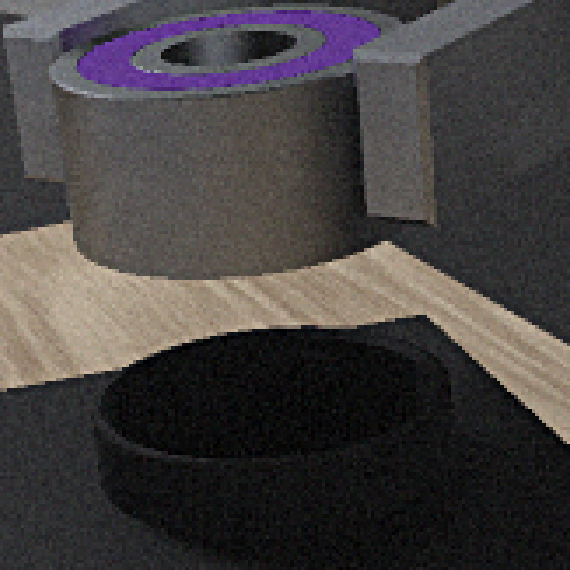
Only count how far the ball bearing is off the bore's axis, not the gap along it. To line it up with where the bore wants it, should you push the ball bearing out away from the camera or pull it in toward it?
Push out

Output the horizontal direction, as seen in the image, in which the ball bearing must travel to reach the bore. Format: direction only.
right

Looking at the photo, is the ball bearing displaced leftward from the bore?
Yes
